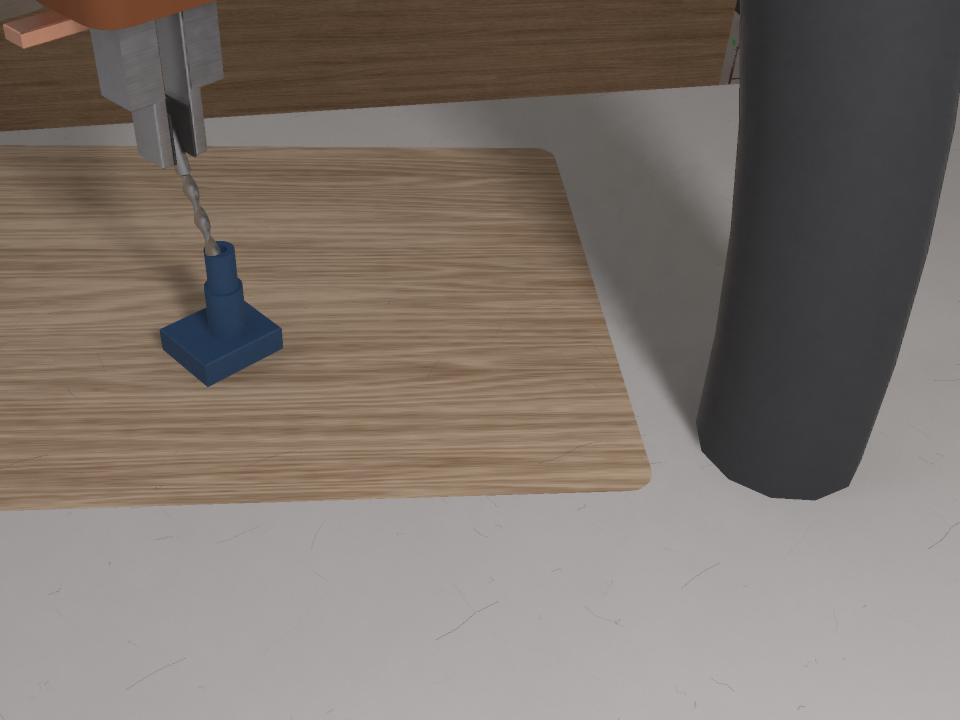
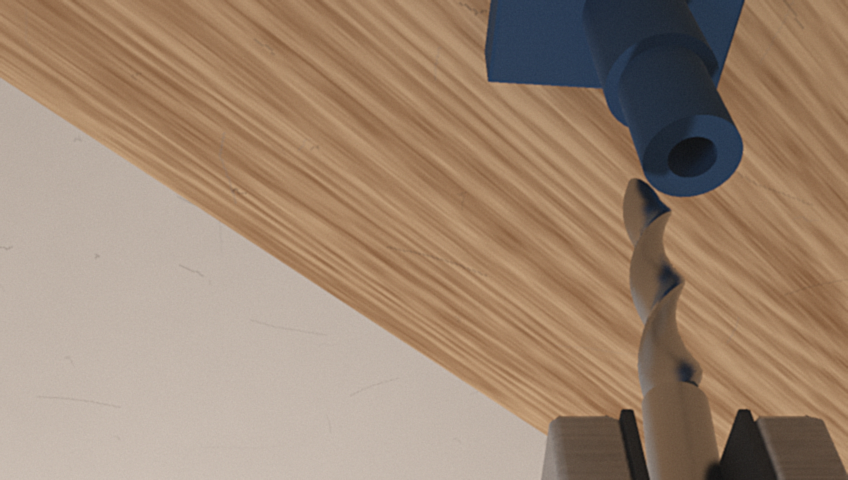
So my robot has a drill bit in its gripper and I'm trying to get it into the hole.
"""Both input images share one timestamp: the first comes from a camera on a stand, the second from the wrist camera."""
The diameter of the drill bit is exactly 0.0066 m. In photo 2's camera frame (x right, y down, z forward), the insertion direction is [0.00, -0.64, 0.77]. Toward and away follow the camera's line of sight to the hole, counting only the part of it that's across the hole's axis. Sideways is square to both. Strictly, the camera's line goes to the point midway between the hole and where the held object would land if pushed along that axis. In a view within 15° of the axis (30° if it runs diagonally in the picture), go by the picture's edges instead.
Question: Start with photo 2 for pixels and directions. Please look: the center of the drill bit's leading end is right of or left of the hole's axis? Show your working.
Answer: Leading end at (644, 194), hole at (692, 157)
Gap along the axis ≈ 2.7 mm
Pushed straight in, it lands at (641, 183)
Its miss has a component of 57.4 px left
Scale that way ≈ 7.25 px/mm
Offset = 57.4 / 7.25 = 7.9 mm
=> Left

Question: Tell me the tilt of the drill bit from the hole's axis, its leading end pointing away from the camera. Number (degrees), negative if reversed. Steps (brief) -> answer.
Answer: If it were straight, the drill bit would be seen about 39° from end-on
It's seen about 29° from end-on
Its back end leans 39 - 29 = 10° toward the camera, so its leading end points away from the camera
=> 10

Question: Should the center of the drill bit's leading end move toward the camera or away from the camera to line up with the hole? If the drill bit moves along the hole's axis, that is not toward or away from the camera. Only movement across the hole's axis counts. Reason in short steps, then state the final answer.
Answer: Photo 2: leading end at (644, 194), hole at (692, 157)
Photo 1: leading end at (213, 253), hole at (219, 249)
Let g be the gap along the axis, d the offset away from photo 2's camera, and s the offset to the right in photo 2
s ≈ -7.9 mm
In photo 2 it looks 2.3 mm out along the axis: 0.61 g + 0.79 d + 0.04 s = 2.3
In photo 1 it looks -1.9 mm out along the axis: 0.84 g - 0.26 d + 0.48 s = -1.9
Solving: g = 2.6 mm, d = 1.3 mm
=> Toward

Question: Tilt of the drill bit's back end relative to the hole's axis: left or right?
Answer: Left
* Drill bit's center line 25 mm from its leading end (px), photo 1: (197, 207)
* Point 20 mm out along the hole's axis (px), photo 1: (214, 212)
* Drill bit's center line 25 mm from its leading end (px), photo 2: (659, 297)
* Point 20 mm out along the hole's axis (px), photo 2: (731, 248)
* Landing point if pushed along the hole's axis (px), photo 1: (214, 258)

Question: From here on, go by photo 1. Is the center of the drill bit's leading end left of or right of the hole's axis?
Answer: Left

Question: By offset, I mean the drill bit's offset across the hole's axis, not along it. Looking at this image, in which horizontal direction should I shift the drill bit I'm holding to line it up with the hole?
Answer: To the right.
